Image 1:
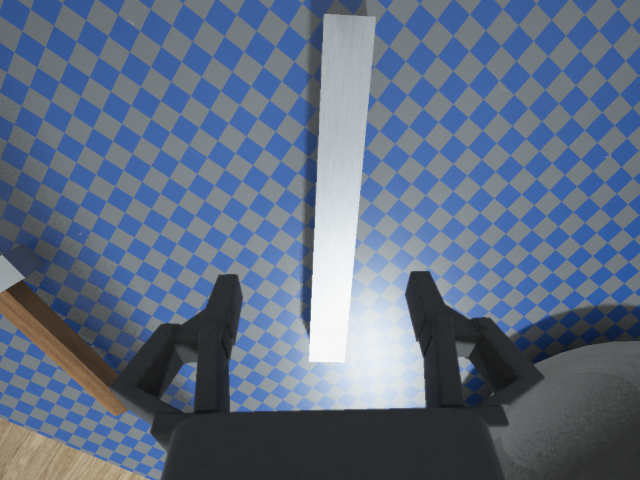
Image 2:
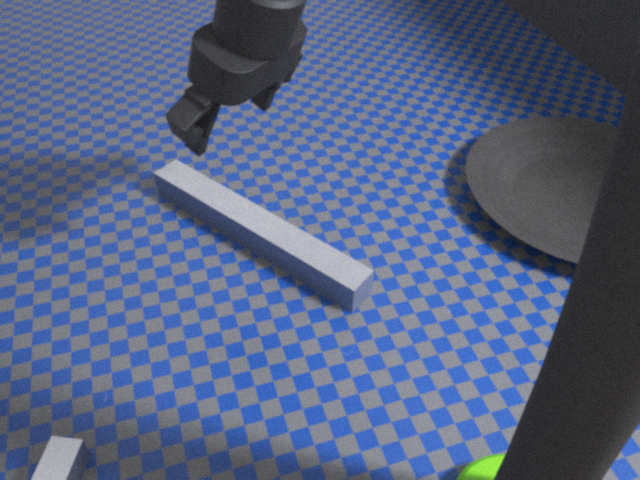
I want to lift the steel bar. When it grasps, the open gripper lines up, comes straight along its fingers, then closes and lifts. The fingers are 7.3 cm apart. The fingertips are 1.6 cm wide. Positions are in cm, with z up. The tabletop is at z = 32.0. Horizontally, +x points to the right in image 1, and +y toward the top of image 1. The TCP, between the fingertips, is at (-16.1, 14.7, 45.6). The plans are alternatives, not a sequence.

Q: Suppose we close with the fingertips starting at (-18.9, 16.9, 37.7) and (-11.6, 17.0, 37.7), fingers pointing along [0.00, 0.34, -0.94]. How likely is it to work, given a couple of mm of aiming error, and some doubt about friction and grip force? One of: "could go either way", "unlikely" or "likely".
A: unlikely

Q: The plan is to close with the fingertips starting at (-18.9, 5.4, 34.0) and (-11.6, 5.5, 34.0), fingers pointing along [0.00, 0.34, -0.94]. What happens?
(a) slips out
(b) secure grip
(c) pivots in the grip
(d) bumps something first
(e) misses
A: c
